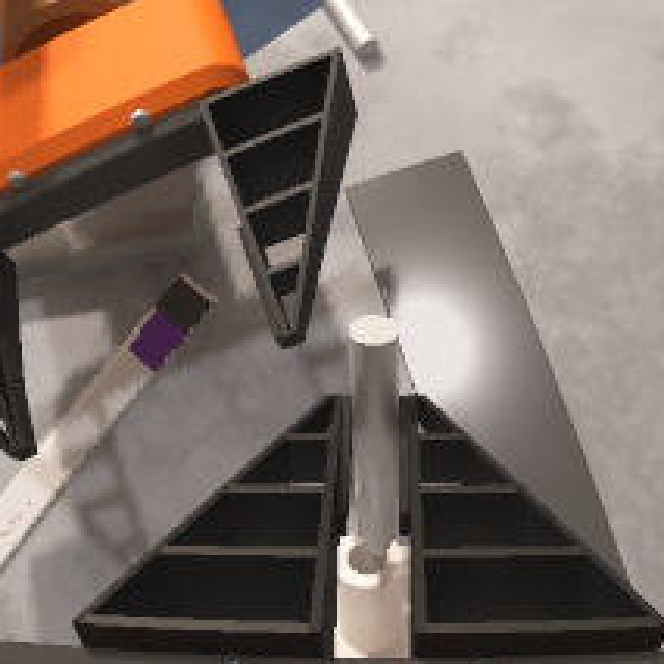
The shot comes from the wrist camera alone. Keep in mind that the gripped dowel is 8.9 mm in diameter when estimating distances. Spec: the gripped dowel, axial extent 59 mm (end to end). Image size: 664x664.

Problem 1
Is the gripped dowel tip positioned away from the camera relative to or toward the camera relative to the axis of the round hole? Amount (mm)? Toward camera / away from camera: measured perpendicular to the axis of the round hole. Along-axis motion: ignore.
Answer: toward, 2.6 mm
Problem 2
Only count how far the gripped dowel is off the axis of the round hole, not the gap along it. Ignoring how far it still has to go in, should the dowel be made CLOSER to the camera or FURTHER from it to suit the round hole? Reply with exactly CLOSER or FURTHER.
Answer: FURTHER
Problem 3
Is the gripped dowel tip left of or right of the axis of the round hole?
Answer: right
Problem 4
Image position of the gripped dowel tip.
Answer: (378, 544)
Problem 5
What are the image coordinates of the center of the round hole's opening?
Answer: (367, 558)
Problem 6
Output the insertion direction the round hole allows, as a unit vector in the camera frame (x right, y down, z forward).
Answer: [0.00, 0.75, 0.66]
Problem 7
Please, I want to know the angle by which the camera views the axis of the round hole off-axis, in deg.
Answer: 39 deg
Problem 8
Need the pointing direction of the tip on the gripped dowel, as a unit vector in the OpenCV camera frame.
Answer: [0.00, 0.74, 0.67]
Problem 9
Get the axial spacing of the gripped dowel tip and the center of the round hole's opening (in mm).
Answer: 8.0 mm
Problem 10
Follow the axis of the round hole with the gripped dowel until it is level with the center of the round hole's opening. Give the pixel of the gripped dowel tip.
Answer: (378, 566)
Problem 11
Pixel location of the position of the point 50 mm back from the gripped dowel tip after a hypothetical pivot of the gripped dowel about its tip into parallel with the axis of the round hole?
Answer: (374, 368)
